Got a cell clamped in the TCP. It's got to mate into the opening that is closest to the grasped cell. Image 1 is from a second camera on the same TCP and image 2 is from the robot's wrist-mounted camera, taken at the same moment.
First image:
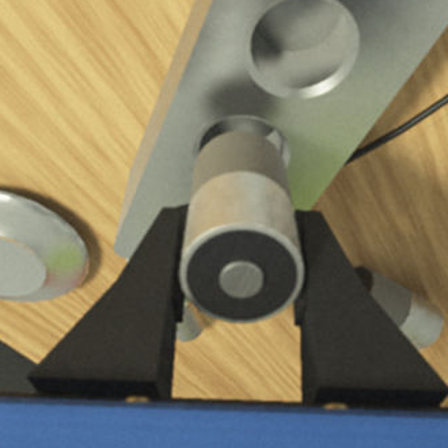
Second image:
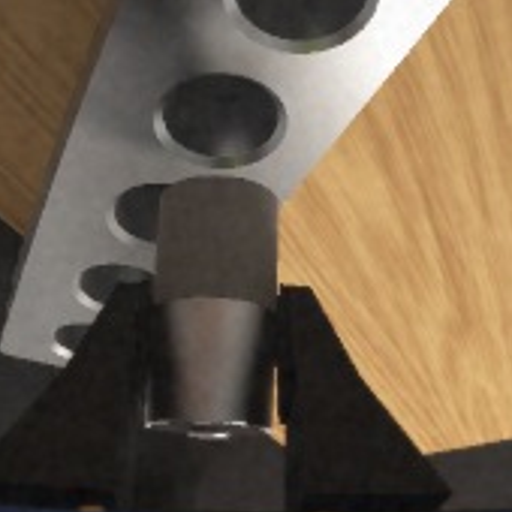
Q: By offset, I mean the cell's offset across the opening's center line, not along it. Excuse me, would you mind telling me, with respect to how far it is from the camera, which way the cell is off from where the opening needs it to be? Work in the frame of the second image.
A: Too far from the camera

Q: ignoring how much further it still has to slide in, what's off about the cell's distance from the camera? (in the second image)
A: it's too far

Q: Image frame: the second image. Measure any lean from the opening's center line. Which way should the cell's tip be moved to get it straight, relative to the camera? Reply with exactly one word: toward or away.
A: away

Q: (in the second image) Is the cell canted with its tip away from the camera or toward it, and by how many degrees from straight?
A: Tip toward the camera, 16°

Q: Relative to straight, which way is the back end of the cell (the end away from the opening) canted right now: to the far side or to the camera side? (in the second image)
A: Far side
